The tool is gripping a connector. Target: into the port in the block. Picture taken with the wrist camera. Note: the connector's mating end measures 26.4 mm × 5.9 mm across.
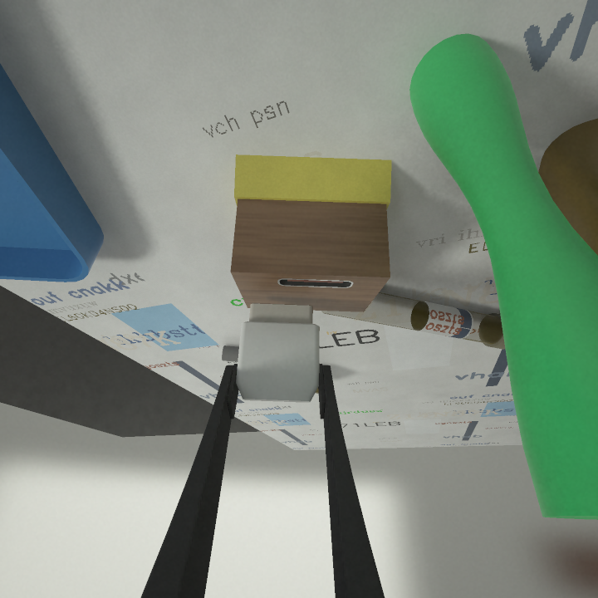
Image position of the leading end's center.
(281, 306)
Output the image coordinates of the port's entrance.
(315, 283)
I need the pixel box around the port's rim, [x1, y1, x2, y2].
[279, 279, 350, 287]
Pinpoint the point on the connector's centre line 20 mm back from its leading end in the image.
(279, 352)
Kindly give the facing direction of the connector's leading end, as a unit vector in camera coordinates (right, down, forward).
[0.03, -0.94, 0.35]
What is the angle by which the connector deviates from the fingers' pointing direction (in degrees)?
32
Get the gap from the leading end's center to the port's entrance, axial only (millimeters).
4.5
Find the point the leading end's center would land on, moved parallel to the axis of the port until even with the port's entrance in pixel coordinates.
(282, 296)
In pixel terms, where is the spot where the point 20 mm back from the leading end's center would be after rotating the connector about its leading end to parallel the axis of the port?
(279, 353)
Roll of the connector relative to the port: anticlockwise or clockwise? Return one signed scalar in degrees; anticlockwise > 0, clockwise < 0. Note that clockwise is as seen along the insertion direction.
0
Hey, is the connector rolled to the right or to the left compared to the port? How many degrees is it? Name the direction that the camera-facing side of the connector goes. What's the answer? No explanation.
0°
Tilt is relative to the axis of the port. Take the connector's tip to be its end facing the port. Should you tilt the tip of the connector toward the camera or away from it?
toward
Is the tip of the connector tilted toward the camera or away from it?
away
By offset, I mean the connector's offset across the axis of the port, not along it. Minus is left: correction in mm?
13.1 mm
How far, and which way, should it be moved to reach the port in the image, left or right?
13.1 mm right
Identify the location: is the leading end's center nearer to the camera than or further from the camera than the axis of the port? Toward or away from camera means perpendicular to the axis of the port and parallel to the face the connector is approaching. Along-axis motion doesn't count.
Further
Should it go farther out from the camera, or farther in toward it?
Farther in toward the camera, 17.2 mm.
